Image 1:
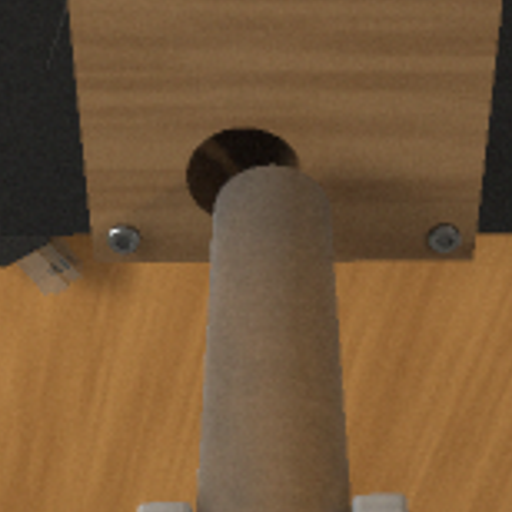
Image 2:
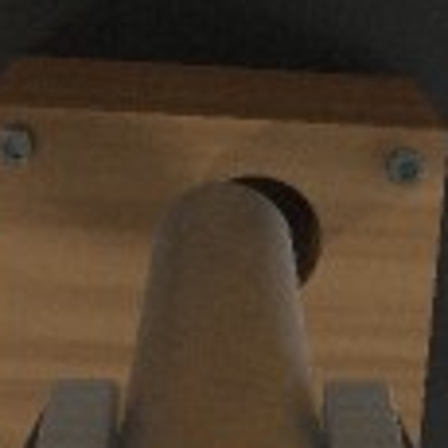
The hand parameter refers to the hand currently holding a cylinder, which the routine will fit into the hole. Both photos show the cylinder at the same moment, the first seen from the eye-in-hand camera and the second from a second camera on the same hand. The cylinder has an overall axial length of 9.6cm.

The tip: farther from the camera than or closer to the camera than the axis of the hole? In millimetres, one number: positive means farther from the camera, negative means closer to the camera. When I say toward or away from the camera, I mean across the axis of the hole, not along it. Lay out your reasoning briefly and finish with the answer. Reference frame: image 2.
Image 2: tip at [222, 245], hole at [254, 241]
Image 1: tip at [272, 207], hole at [244, 177]
Let g be the gap along the axis, d the offset away from image 2's camera, and s the offset to the right in image 2
s ≈ -4.3 mm
In image 2 it looks 0.2 mm out along the axis: 0.27 g + 0.96 d + 0.04 s = 0.2
In image 1 it looks 4.7 mm out along the axis: 0.55 g - 0.83 d + 0.1 s = 4.7
Solving: g = 7.0 mm, d = -1.6 mm
Answer: -1.6
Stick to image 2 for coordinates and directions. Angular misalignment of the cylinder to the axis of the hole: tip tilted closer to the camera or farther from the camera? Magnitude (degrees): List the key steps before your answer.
If it were straight, the cylinder would be seen about 16° from end-on
It's seen about 16° from end-on
Its back end leans 16 - 16 = 0°
Answer: 0°
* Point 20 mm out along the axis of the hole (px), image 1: [242, 250]
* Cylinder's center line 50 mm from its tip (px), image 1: [273, 429]
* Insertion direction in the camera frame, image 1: [-0.02, -0.58, 0.82]
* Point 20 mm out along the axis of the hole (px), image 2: [256, 283]
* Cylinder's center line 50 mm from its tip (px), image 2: [221, 375]
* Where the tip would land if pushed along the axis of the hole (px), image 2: [222, 231]
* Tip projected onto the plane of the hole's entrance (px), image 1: [272, 183]
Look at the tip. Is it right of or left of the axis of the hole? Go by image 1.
Right
